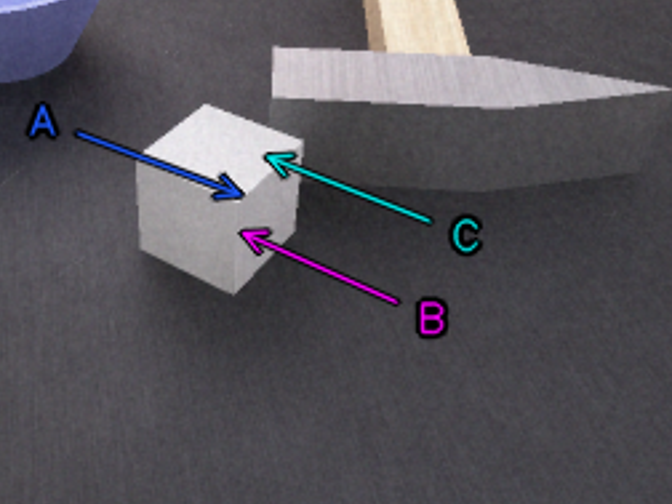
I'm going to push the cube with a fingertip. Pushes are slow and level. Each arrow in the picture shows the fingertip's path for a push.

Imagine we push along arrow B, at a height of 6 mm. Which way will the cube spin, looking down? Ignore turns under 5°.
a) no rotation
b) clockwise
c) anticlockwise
a
